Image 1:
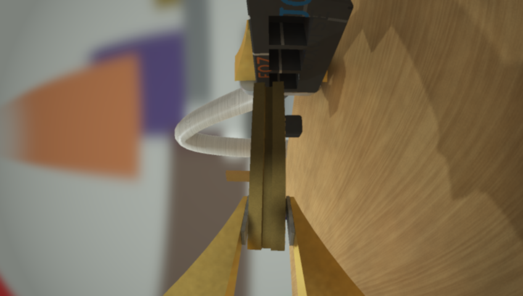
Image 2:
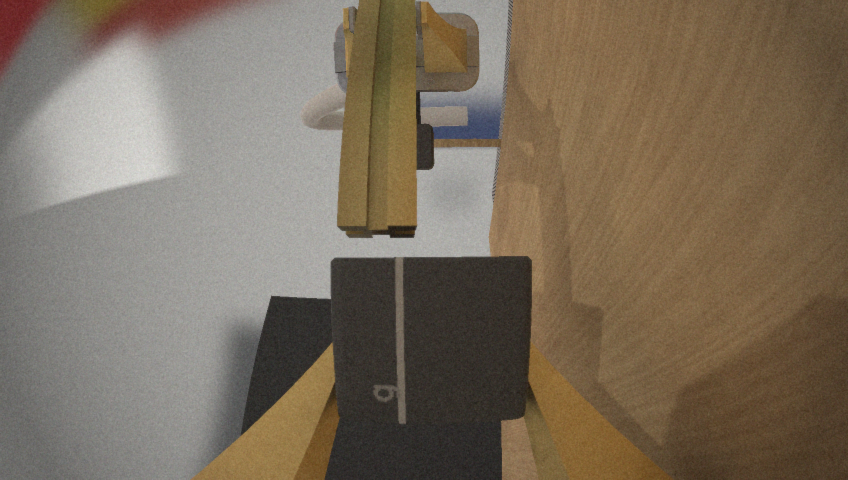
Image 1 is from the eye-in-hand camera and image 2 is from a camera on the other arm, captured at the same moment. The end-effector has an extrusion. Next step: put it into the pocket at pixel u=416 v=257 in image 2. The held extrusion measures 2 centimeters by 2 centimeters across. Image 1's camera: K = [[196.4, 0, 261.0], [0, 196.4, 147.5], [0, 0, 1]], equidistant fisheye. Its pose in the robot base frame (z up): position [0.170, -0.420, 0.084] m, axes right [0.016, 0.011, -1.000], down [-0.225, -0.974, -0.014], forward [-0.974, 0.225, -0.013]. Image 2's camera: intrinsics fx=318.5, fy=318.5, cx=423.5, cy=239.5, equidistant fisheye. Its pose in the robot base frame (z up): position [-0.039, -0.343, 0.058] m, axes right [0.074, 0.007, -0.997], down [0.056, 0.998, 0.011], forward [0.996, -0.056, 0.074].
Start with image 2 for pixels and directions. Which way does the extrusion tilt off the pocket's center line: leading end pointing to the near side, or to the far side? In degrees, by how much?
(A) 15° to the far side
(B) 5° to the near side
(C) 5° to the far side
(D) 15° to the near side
B

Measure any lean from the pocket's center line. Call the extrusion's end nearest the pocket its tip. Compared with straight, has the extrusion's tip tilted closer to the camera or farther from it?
Closer to the camera.

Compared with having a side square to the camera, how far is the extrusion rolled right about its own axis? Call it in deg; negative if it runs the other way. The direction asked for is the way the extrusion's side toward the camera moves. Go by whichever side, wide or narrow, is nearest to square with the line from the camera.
-4

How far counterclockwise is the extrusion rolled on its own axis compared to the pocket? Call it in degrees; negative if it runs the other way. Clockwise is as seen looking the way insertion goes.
5

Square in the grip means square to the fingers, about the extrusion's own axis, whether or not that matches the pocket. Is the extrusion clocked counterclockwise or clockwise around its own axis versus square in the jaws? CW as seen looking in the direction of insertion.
counterclockwise

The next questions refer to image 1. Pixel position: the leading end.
x=269, y=90

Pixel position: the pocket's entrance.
x=283, y=81

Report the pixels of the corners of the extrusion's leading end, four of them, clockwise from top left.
x=253, y=82, x=283, y=81, x=284, y=97, x=258, y=98

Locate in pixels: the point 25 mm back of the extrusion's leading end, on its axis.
x=269, y=121

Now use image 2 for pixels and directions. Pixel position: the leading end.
x=379, y=232

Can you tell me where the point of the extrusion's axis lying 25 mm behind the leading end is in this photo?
x=381, y=149

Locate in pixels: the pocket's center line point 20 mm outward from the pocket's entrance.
x=415, y=186

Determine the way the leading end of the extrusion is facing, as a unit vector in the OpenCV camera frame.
[0.02, 0.99, -0.14]

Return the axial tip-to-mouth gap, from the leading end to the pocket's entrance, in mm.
7

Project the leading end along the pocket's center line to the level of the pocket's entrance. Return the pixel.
x=379, y=257

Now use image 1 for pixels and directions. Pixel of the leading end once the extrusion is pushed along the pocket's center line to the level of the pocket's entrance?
x=269, y=82
